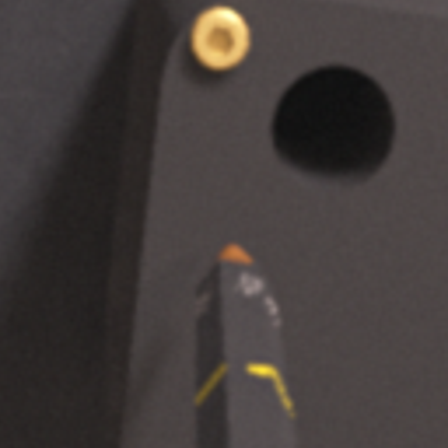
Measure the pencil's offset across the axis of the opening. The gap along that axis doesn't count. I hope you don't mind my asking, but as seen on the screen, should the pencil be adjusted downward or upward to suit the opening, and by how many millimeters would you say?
Upward, 10.1 mm
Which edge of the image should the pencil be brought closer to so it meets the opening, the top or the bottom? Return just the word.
top
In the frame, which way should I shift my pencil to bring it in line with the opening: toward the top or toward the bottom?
top
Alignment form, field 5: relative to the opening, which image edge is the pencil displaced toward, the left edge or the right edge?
Left edge
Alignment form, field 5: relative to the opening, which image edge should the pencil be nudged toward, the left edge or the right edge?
Right edge
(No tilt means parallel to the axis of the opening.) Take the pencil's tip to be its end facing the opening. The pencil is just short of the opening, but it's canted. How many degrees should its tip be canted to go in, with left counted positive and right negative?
+4°
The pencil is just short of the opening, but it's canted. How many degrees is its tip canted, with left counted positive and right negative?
-4°
